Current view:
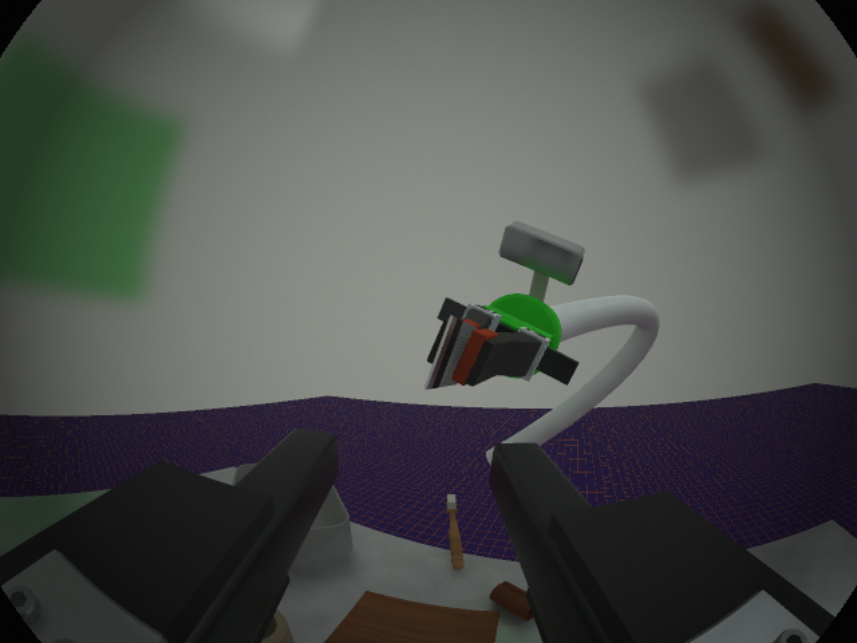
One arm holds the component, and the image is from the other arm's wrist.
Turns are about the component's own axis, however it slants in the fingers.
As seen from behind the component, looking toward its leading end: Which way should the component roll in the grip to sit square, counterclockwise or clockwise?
counterclockwise
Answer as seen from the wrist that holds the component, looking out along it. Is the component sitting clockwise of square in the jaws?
yes
